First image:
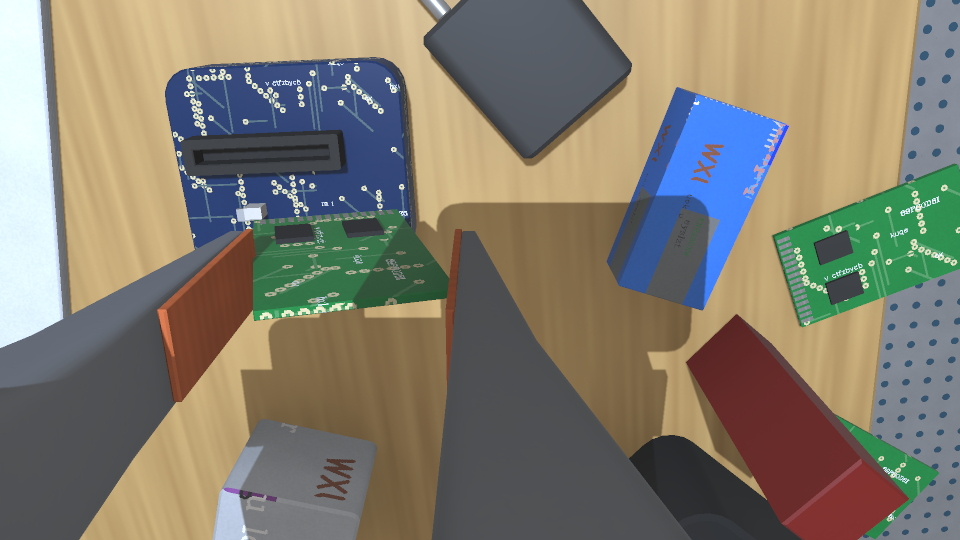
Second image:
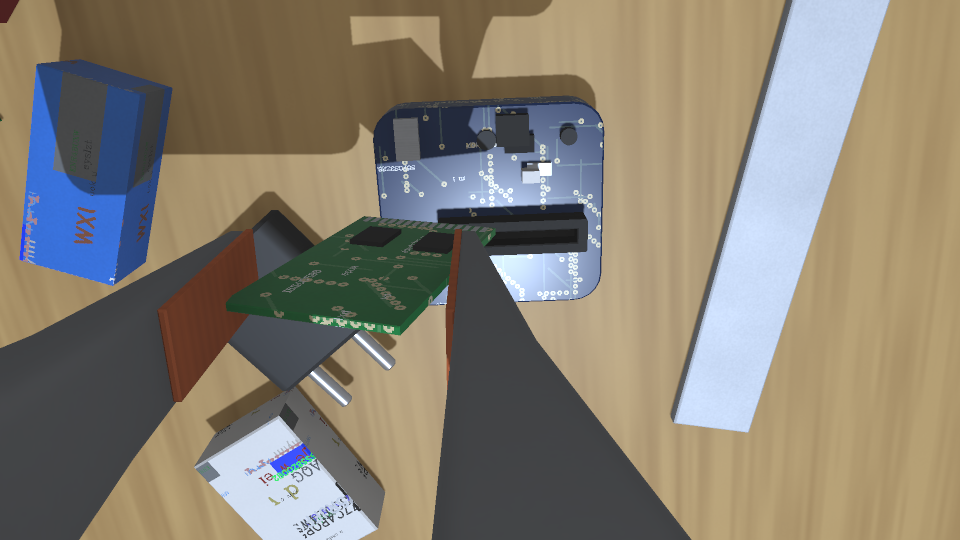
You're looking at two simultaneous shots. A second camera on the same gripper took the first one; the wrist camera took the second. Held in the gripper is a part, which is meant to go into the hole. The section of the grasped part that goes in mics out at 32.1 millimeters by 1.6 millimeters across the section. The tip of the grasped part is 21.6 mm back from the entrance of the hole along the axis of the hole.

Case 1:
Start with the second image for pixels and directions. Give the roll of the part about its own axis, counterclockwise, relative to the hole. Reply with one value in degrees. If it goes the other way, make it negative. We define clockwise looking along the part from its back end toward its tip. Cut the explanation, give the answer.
-2.4
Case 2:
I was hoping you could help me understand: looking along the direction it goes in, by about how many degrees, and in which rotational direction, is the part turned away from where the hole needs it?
2.4° clockwise
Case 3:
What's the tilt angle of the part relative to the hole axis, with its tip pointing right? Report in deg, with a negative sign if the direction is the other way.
17.2
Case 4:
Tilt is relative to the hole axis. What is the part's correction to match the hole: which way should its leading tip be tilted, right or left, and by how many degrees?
Left, 17.2 degrees
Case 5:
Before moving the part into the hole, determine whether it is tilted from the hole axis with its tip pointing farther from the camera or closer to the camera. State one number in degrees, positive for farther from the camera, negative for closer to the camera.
-1.1
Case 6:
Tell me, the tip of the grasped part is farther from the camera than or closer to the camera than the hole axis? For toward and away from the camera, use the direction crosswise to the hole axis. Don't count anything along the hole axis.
Closer
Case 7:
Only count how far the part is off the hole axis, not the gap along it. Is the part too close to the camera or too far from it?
Too close
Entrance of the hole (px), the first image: (261, 155)
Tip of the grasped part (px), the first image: (327, 217)
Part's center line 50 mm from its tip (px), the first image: (356, 296)
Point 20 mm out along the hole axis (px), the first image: (234, 172)
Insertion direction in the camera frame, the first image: [0.00, -0.35, 0.94]
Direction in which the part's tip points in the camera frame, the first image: [-0.30, -0.33, 0.90]
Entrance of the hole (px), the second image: (512, 238)
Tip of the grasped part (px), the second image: (428, 224)
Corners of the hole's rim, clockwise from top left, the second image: (447, 234), (577, 229), (577, 242), (448, 247)
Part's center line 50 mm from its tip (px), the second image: (317, 310)
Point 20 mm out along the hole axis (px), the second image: (516, 264)
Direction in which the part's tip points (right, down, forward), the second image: [0.30, -0.34, 0.89]
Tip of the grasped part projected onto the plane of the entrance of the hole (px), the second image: (434, 201)
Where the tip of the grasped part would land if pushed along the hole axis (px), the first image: (344, 194)
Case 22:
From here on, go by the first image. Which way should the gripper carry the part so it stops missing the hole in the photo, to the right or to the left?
It should carry it to the left.
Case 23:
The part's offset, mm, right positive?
20.4 mm
